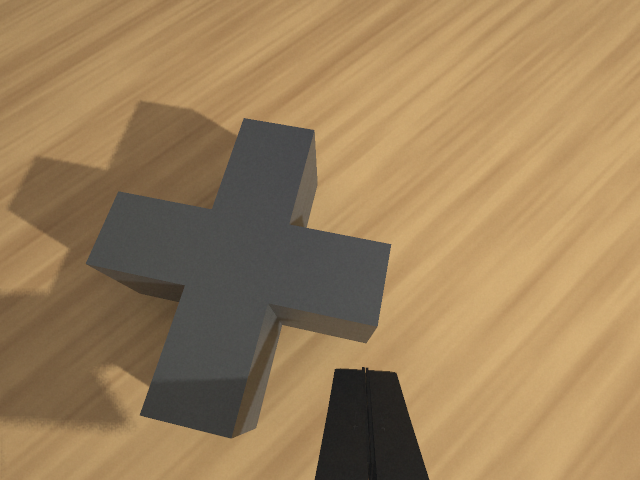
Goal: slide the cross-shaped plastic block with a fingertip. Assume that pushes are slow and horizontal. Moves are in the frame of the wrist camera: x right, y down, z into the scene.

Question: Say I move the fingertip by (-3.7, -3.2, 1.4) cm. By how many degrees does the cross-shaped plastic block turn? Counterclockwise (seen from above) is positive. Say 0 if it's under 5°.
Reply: 0
